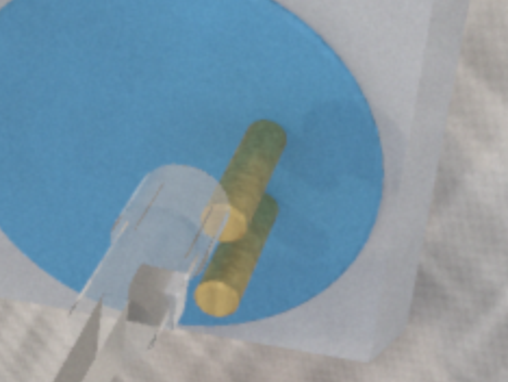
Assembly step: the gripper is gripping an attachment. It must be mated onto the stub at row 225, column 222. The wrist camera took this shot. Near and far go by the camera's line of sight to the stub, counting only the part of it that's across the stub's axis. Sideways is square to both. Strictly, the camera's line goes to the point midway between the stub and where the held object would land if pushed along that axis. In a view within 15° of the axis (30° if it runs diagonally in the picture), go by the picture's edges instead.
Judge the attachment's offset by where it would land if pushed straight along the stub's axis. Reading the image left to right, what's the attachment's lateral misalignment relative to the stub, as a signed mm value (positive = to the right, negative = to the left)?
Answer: -5.4 mm
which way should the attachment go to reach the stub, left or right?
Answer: right
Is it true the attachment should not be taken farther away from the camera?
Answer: No
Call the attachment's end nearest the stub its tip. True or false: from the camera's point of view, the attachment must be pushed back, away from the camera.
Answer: True
